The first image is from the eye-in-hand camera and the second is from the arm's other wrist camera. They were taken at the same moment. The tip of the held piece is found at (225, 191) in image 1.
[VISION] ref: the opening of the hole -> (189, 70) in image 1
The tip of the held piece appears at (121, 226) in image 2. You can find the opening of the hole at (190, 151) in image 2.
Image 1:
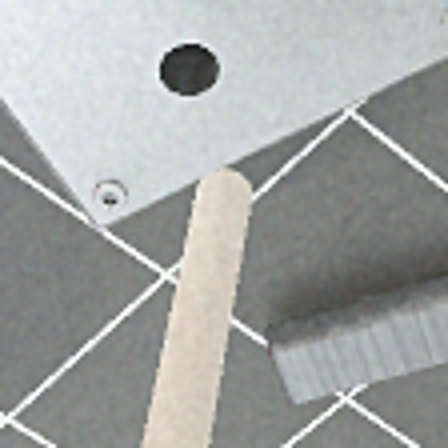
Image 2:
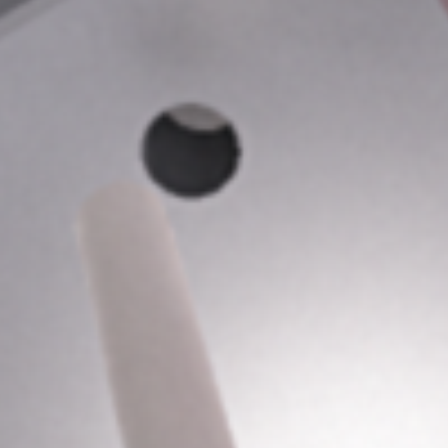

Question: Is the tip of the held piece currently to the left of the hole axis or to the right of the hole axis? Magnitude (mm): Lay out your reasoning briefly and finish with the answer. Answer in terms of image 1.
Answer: Tip at (225, 191), hole at (189, 70)
Gap along the axis ≈ 24.0 mm
Pushed straight in, it lands at (215, 84)
Its miss has a component of 24.6 px right
Scale that way ≈ 7.7 px/mm
Offset = 24.6 / 7.7 = 3.2 mm
Answer: right, 3.2 mm

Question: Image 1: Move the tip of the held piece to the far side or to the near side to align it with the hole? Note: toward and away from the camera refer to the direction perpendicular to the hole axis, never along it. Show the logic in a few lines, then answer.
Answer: Image 1: tip at (225, 191), hole at (189, 70)
Image 2: tip at (121, 226), hole at (190, 151)
Let g be the gap along the axis, d the offset away from image 1's camera, and s the offset to the right in image 1
s ≈ 3.2 mm
In image 1 it looks 14.8 mm out along the axis: 0.53 g + 0.85 d - 0.01 s = 14.8
In image 2 it looks 6.2 mm out along the axis: 0.31 g - 0.9 d + 0.29 s = 6.2
Solving: g = 24.1 mm, d = 2.4 mm
Answer: near side

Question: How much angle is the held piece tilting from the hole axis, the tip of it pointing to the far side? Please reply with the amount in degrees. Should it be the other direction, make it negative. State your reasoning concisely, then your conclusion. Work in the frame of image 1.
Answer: If it were straight, the held piece would be seen about 36° from end-on
It's seen about 35° from end-on
Its tail end leans 36 - 35 = 1° to the near side, so its tip points to the far side
Answer: 1

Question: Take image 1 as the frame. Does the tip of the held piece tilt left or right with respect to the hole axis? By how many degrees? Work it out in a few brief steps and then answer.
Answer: Tip at (225, 191)
30 mm back along its center line: (194, 349)
If it were straight, that would be at (239, 352)
The difference has a component of 45.0 px left
At about 9.19 px/mm, that's 45.0 / 9.19 = 4.9 mm
Its tail end leans asin(4.9 / 30) = 9° that way, so its tip points right
Answer: right, 9°
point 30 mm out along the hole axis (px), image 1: (199, 206)
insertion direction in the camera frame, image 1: [-0.02, -0.66, 0.75]
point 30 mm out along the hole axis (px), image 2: (164, 283)
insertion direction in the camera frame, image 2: [-0.02, -0.25, 0.97]
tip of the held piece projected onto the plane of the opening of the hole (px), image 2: (146, 125)
